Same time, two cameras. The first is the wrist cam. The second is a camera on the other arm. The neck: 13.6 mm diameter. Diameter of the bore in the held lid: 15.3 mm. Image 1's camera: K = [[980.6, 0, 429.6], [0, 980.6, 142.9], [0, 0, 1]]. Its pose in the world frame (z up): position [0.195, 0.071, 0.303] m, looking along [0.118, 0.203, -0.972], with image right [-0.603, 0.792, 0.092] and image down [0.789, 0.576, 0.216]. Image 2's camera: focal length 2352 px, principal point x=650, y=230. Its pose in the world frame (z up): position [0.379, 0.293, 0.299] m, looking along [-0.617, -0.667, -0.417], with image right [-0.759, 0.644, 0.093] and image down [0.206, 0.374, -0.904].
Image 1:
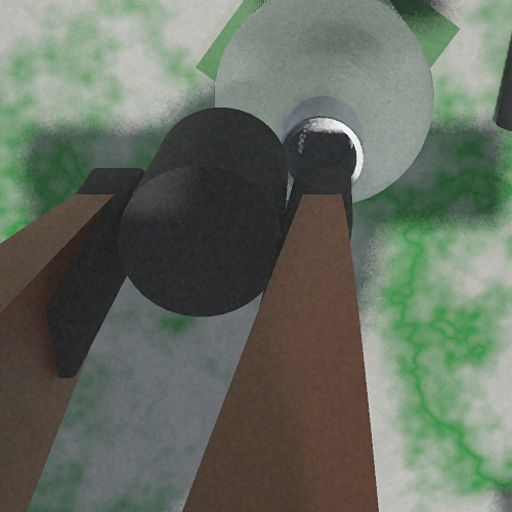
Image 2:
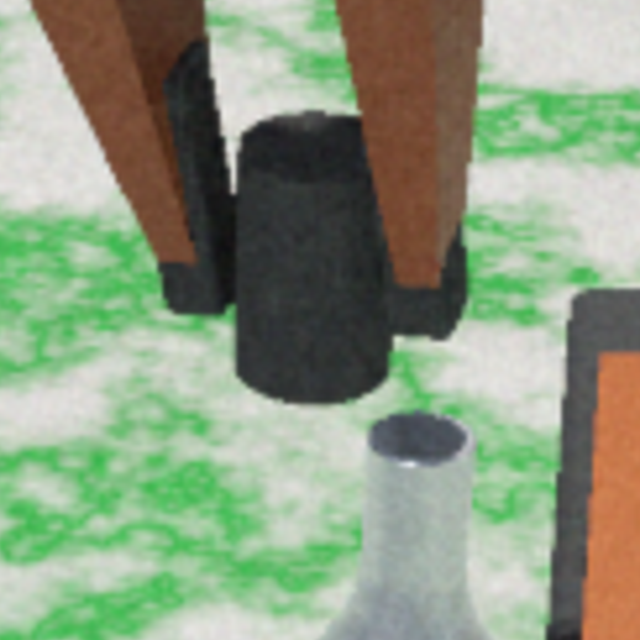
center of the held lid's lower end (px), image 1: x=222, y=170
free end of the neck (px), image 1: x=321, y=158
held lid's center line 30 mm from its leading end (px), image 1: x=200, y=242
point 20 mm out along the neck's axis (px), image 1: x=319, y=191
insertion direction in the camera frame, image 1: [-0.09, -0.22, 0.97]
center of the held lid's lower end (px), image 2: x=312, y=365
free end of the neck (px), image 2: x=421, y=436
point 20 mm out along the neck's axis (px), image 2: x=430, y=291
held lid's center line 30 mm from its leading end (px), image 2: x=321, y=147
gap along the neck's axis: 6.9 mm
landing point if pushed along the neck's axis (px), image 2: x=310, y=414
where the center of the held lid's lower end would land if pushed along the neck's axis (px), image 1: x=227, y=159
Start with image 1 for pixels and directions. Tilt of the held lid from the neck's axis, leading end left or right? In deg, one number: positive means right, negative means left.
-1
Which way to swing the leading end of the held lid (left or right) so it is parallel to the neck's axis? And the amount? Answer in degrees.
right, 1°
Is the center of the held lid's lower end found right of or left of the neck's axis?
left
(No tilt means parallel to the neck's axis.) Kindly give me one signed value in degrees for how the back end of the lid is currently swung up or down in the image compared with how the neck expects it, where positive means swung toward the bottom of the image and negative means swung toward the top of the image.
+3°
